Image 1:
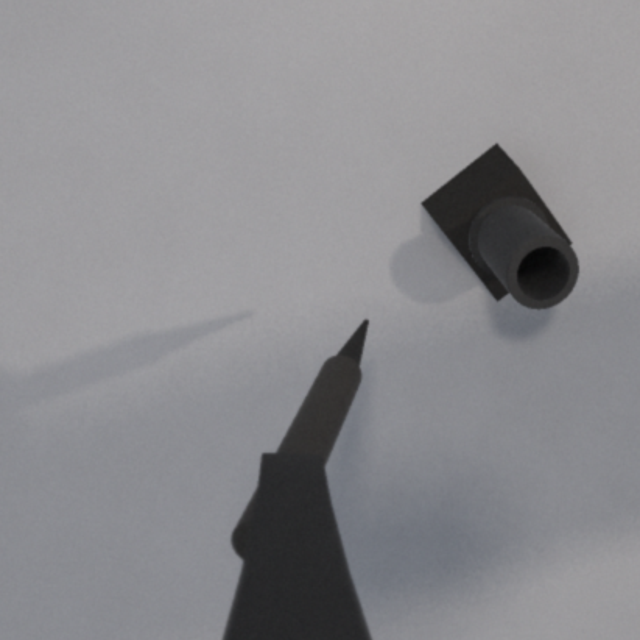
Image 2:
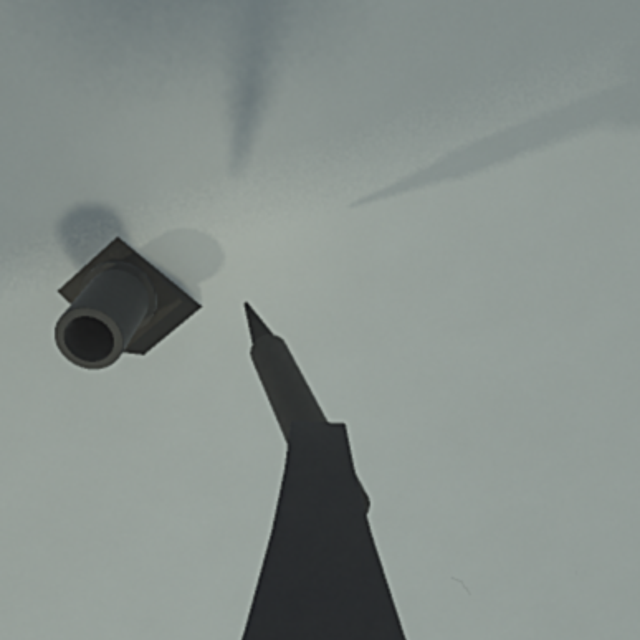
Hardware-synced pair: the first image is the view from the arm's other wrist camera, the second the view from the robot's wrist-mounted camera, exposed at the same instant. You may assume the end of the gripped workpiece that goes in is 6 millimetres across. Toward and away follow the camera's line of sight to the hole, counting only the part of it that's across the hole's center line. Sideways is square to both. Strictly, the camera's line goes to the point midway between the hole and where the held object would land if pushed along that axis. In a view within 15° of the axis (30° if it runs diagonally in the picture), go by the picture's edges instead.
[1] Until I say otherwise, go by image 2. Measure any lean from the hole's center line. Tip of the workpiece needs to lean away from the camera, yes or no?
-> No
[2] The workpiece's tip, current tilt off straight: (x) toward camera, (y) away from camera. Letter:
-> y
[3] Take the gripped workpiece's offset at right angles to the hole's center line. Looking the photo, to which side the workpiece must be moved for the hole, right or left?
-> Left
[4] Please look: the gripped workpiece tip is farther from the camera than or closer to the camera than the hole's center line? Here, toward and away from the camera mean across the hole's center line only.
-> Closer
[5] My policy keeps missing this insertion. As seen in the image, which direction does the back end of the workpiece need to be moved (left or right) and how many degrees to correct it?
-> Left, 14 degrees
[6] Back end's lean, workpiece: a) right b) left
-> a
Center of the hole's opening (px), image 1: x=543, y=273
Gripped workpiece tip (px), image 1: x=366, y=321
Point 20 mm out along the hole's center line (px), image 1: x=573, y=306
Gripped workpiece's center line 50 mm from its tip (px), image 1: x=312, y=434
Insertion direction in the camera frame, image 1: [-0.02, -0.41, 0.91]
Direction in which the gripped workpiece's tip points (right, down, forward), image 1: [0.26, -0.40, 0.88]
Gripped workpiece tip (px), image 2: x=246, y=303
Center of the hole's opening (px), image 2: x=88, y=339
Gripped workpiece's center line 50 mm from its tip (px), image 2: x=294, y=405
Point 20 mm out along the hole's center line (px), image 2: x=61, y=377
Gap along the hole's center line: 1.7 mm
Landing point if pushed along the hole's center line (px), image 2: x=246, y=301
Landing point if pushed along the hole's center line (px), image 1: x=365, y=318
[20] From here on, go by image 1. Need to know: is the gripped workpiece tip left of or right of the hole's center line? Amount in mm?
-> Left, 39.5 mm
